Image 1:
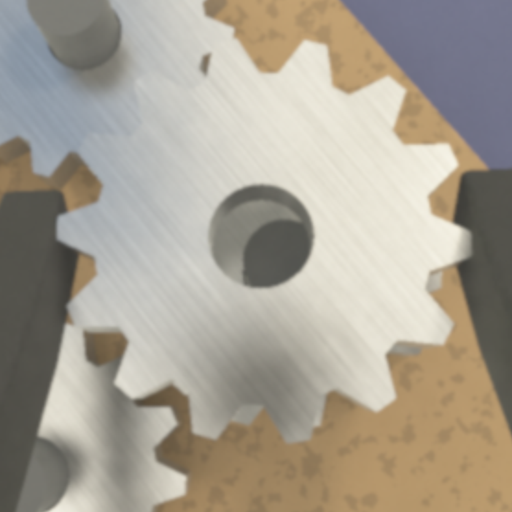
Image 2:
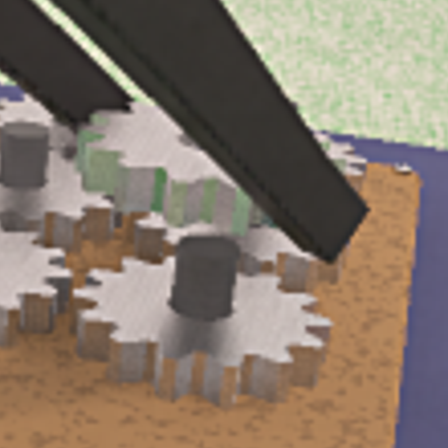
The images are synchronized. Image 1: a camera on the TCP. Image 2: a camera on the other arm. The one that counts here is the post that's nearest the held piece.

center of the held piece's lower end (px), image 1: (260, 248)
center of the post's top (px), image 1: (284, 260)
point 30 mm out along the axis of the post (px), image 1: (289, 221)
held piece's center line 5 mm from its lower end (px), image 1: (261, 241)
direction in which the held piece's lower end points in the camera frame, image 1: [0.06, 0.10, 0.99]
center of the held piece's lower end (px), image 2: (204, 184)
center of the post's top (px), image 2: (209, 245)
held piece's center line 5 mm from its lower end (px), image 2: (208, 161)
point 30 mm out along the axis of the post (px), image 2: (229, 104)
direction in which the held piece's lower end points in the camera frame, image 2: [-0.06, 0.92, 0.39]
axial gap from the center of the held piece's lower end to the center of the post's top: 12 mm
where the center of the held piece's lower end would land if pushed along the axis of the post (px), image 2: (197, 239)
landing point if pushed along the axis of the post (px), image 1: (261, 261)
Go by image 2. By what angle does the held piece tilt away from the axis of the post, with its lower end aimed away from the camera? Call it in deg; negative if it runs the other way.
0
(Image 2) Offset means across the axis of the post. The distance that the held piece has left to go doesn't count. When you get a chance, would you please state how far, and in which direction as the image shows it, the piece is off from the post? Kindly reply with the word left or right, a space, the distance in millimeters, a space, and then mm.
left 3 mm
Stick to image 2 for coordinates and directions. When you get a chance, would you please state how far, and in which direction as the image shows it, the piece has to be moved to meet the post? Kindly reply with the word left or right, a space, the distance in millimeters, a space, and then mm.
right 3 mm
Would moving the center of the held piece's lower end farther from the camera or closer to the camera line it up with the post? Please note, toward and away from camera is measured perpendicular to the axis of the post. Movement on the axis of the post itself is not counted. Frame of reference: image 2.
closer
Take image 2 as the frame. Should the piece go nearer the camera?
Yes
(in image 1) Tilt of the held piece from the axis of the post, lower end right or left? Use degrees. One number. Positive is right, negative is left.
0
